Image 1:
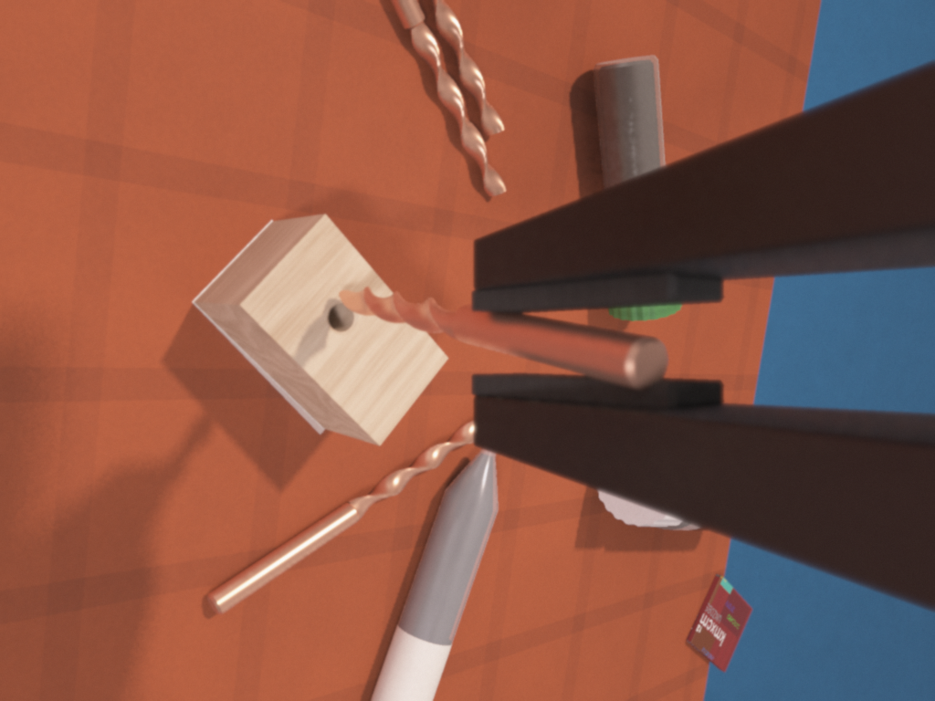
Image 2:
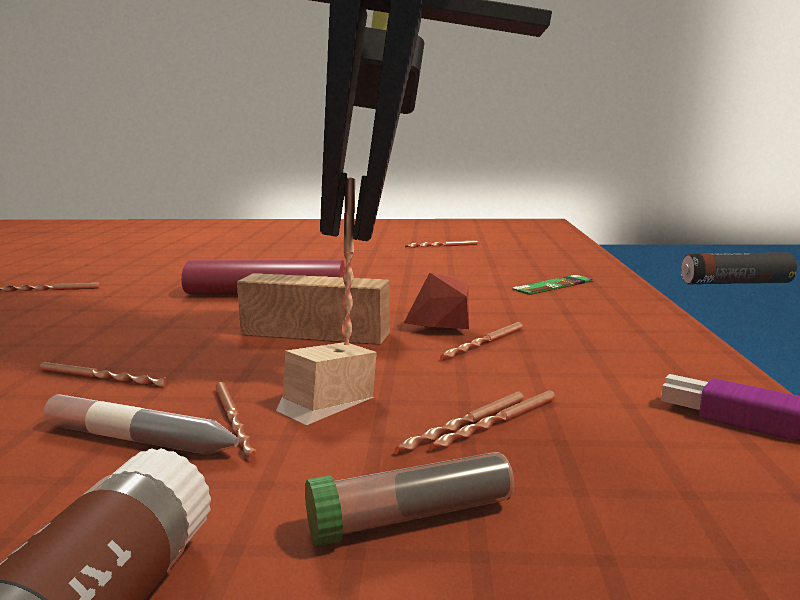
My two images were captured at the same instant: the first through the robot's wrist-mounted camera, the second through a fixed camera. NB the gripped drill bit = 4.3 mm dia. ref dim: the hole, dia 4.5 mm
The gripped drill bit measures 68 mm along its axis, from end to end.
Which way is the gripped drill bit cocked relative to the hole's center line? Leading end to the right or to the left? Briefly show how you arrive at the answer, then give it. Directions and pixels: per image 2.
Leading end at [346, 344]
50 mm back along its center line: [349, 221]
If it were straight, that would be at [356, 221]
The difference has a component of 6.8 px to the left
At about 2.5 px/mm, that's 6.8 / 2.5 = 2.7 mm
Its rear end leans asin(2.7 / 50) = 3° that way, so its leading end points to the right
Final answer: Right
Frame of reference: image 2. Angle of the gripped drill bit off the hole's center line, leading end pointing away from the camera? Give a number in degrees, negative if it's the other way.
-9
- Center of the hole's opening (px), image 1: [342, 317]
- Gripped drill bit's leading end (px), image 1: [351, 297]
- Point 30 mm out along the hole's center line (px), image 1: [459, 326]
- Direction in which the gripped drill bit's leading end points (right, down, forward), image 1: [-0.47, -0.13, 0.87]
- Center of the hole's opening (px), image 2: [338, 350]
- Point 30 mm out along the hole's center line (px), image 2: [343, 278]
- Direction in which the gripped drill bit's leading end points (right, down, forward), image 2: [-0.02, 1.00, 0.01]
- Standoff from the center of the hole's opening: 2.8 mm
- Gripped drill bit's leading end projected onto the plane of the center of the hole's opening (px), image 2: [346, 351]
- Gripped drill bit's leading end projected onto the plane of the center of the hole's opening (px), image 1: [342, 297]
